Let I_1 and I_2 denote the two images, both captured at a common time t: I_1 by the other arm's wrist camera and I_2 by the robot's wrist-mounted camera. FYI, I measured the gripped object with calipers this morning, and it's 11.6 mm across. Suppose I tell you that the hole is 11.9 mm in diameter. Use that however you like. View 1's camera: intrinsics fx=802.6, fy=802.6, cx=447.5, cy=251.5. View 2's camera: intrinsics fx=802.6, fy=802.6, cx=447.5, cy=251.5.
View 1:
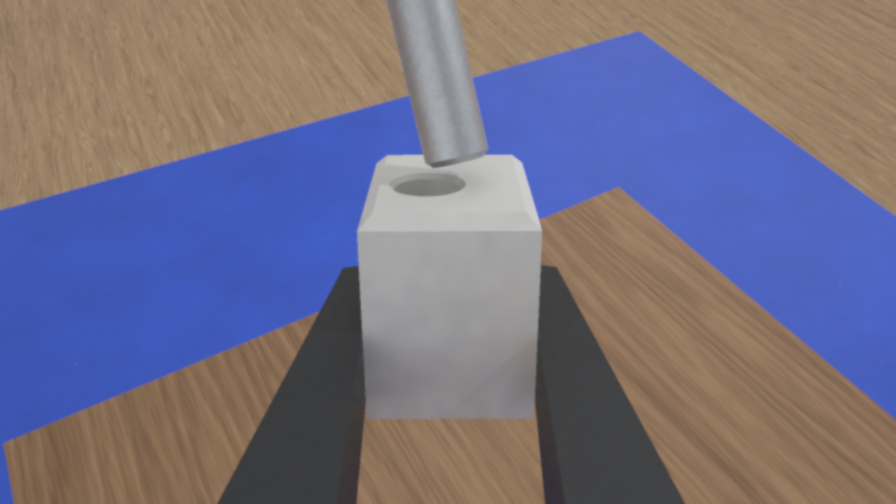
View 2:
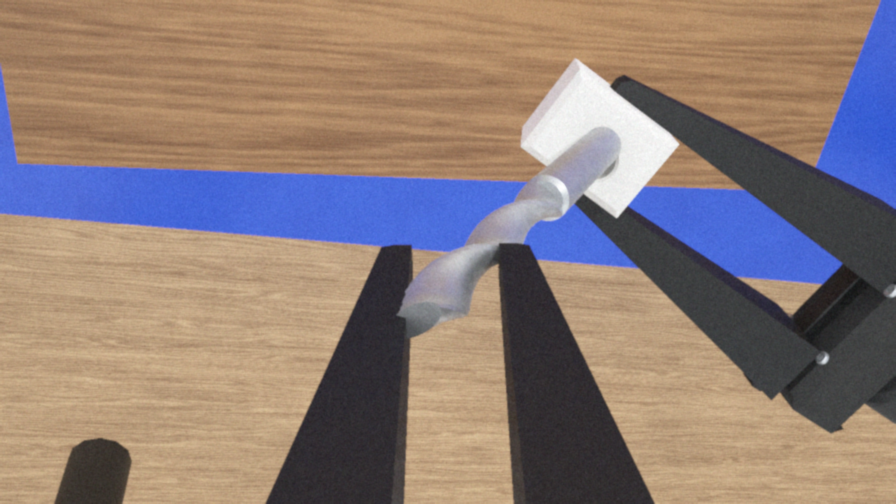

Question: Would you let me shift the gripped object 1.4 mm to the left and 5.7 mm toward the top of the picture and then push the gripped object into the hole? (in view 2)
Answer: Not yet. That move goes the wrong way. Swing the gripped object's back end 18° to the right and 3° toward the top of the picture, pivoting on its leading end. Shift the gripped object 1.4 mm to the left and 5.7 mm toward the bottom of the picture. Then push it straight in.
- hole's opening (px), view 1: (427,184)
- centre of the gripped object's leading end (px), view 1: (458,162)
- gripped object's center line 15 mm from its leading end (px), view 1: (438,78)
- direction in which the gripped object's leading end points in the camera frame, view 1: [0.23, 0.96, 0.16]
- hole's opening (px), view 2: (596,161)
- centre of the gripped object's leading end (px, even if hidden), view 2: (603,144)
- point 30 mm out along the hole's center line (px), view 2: (604,184)
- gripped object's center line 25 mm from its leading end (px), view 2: (580,165)
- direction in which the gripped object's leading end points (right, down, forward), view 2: [0.41, -0.34, 0.85]
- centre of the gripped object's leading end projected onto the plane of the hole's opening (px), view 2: (602,142)
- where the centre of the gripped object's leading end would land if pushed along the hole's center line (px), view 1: (458,180)
